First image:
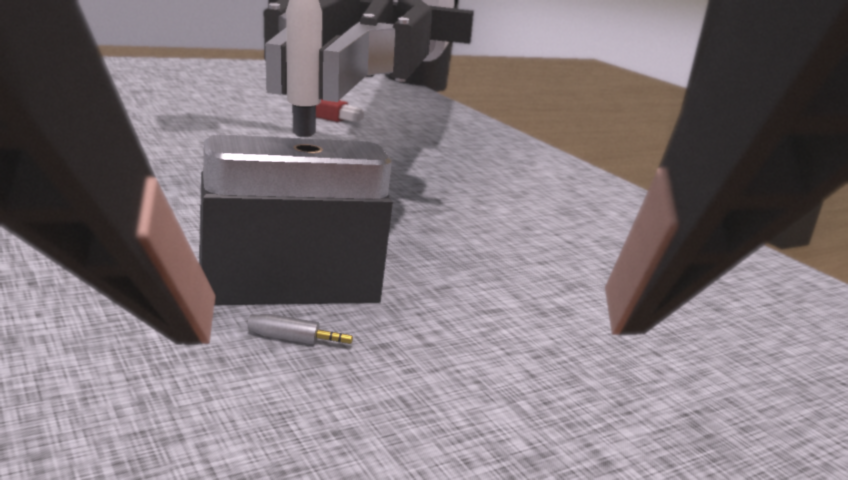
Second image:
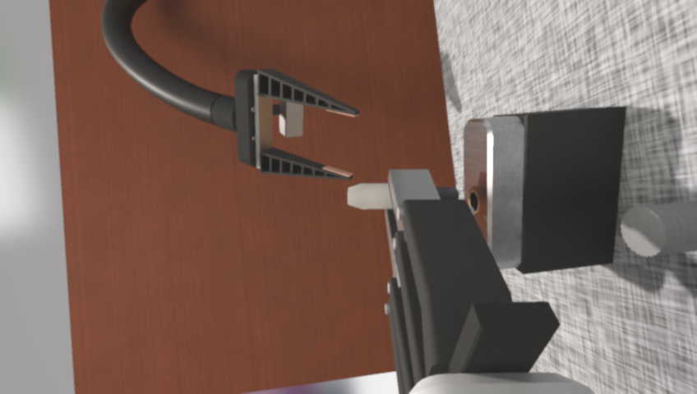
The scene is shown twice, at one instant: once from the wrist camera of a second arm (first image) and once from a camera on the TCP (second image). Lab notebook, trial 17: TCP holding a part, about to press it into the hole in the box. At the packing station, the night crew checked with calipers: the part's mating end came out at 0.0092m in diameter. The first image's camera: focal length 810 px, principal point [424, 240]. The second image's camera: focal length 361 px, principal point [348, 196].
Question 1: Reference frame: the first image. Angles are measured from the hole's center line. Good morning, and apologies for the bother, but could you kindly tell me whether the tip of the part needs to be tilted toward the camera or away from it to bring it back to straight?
Toward

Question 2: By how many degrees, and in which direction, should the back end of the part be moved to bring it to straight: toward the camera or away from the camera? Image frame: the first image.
5.0°, away from the camera

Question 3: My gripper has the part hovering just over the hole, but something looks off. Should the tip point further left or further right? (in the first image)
Further left.

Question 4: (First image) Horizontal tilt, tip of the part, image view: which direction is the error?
Right

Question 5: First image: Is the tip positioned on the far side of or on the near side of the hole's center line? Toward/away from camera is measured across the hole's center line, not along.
Near side
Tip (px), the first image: [304, 134]
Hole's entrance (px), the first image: [308, 148]
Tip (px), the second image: [456, 195]
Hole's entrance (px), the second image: [473, 201]
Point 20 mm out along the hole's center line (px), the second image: [434, 205]
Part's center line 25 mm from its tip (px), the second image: [407, 196]
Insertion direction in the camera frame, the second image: [0.99, -0.10, 0.08]
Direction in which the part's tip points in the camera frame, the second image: [1.00, 0.00, 0.03]
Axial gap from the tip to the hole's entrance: 7 mm
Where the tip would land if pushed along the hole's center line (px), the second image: [470, 194]
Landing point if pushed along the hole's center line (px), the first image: [302, 151]
